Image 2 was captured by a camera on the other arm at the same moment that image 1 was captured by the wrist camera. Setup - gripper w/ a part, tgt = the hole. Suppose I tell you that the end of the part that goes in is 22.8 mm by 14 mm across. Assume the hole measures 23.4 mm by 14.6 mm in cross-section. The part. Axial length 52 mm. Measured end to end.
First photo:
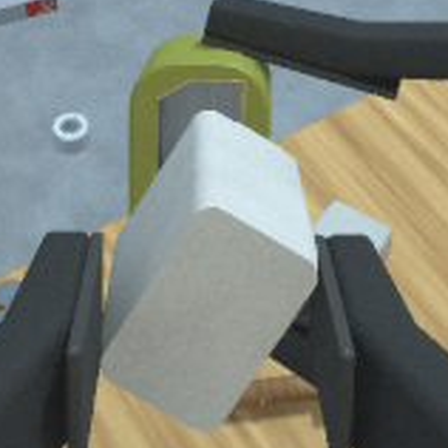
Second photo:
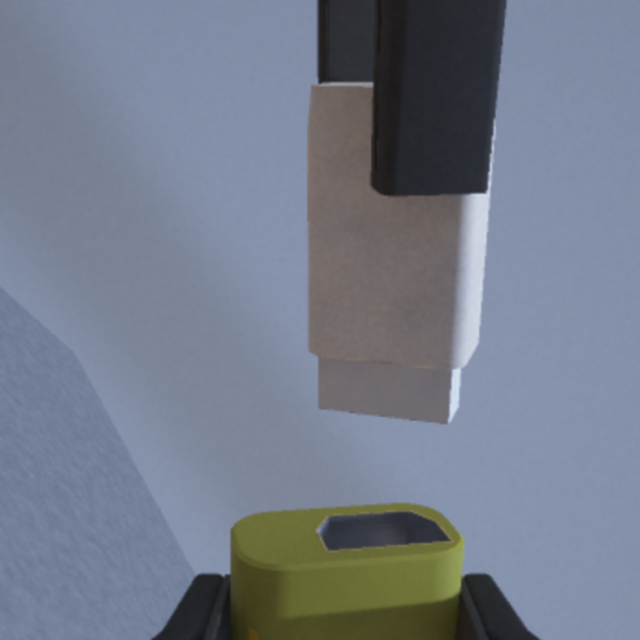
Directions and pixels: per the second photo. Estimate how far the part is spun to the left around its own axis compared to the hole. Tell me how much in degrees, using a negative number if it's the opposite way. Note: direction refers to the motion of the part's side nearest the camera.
31
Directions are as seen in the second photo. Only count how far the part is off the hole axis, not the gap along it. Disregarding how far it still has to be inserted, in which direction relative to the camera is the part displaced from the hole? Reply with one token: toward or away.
toward
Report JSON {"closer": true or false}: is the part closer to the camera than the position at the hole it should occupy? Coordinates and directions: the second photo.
{"closer": true}
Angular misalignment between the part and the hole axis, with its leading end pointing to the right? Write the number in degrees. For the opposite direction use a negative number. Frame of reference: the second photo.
1
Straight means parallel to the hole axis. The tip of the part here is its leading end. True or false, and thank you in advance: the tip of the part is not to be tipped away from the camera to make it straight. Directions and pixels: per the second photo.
True
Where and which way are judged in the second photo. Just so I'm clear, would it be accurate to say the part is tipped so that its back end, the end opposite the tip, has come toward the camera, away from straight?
Yes
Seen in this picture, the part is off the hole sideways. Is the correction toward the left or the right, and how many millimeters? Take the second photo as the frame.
Toward the left, 1.0 mm
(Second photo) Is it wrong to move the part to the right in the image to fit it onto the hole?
Yes
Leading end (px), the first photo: [205, 186]
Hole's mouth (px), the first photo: [199, 146]
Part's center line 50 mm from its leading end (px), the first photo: [208, 316]
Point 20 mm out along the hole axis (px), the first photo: [192, 177]
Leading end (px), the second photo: [392, 403]
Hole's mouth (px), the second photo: [379, 529]
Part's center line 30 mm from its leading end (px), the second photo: [398, 229]
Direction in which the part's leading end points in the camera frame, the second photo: [-0.01, 0.91, 0.42]
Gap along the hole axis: 25.5 mm
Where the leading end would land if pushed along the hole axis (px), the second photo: [384, 534]
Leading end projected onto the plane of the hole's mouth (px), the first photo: [213, 145]
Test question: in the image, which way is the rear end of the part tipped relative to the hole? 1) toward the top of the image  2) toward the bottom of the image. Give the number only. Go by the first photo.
2
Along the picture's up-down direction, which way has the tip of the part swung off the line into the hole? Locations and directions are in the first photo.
Upward
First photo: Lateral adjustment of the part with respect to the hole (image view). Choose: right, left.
Left
